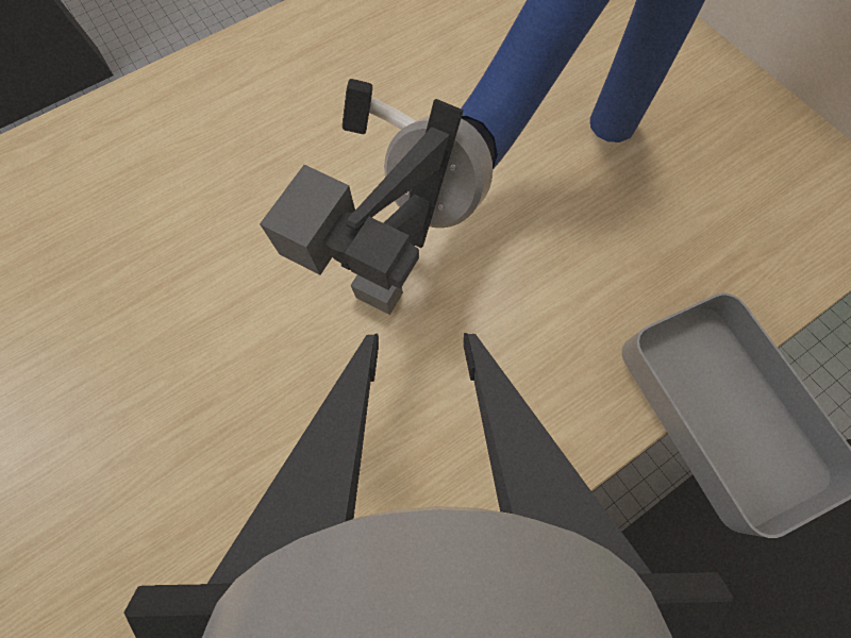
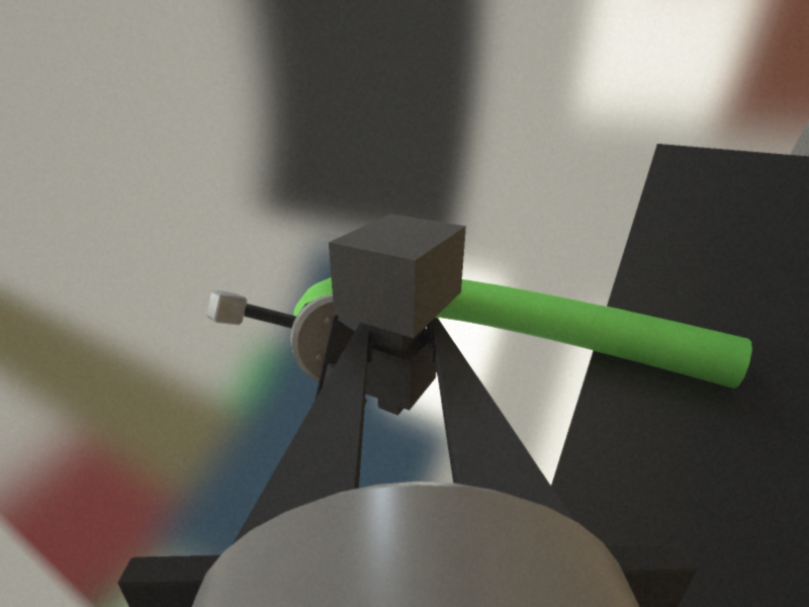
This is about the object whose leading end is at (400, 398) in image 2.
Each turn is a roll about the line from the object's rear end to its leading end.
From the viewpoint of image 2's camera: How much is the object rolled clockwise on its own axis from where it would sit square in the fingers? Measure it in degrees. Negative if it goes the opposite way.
+31.1
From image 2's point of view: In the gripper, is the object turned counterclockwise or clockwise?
Clockwise
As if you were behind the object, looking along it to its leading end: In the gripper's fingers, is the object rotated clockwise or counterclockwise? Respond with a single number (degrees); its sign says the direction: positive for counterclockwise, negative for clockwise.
-31.1
